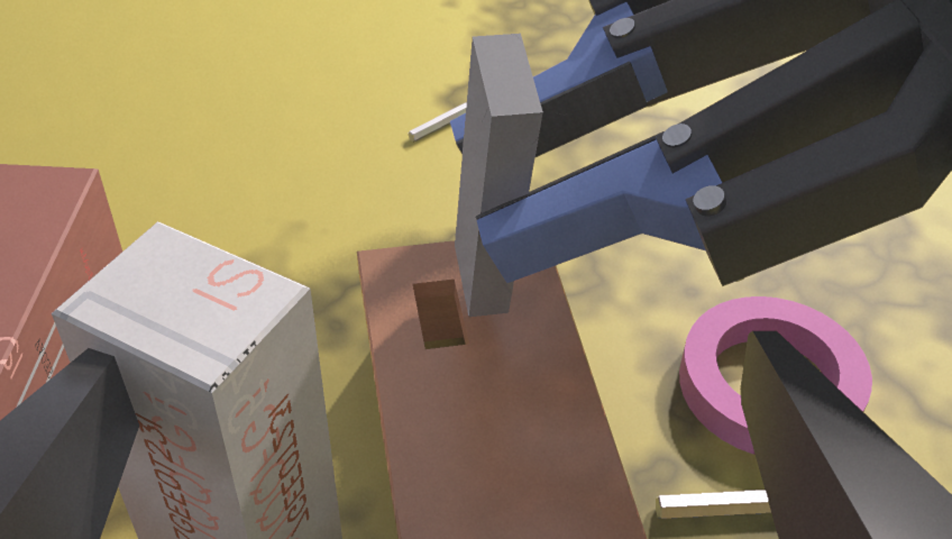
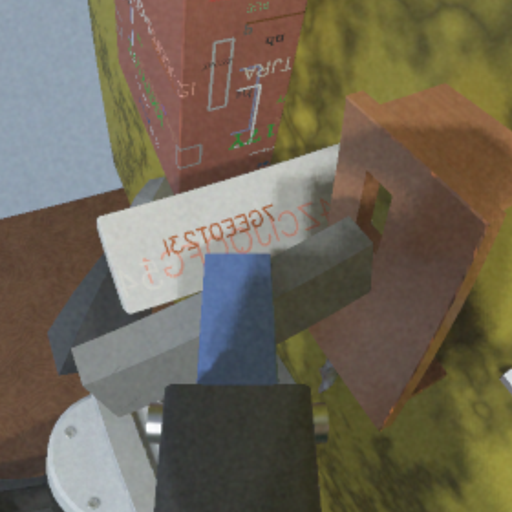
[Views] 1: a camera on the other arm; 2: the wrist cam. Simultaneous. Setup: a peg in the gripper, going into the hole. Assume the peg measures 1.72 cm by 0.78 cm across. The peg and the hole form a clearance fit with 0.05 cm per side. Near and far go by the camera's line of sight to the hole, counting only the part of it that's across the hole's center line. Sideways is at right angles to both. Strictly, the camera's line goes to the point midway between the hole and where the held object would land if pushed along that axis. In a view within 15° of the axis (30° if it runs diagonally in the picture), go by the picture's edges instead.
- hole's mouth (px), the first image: [440, 313]
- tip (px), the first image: [481, 278]
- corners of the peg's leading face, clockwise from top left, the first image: [454, 245], [492, 241], [508, 312], [468, 317]
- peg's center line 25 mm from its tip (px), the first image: [491, 197]
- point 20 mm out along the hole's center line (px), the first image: [439, 240]
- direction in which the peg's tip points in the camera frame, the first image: [-0.07, 0.57, 0.82]
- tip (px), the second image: [360, 255]
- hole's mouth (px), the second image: [372, 214]
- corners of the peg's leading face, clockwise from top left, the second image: [348, 215], [373, 243], [370, 291], [349, 265]
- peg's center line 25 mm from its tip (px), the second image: [245, 318]
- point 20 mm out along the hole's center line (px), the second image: [288, 247]
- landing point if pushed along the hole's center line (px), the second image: [395, 239]
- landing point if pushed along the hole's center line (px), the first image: [480, 308]
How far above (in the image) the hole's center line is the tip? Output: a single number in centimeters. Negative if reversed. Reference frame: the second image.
-0.68
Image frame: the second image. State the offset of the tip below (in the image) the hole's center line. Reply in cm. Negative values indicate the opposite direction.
+0.68
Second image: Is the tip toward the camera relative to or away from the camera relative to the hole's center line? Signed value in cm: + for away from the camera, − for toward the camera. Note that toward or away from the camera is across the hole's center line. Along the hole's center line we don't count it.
-0.44
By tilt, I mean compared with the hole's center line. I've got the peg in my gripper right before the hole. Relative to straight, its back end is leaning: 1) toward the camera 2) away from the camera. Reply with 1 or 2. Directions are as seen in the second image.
2
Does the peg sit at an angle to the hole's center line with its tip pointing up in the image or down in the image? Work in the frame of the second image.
up
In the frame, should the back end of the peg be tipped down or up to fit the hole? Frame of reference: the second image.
up
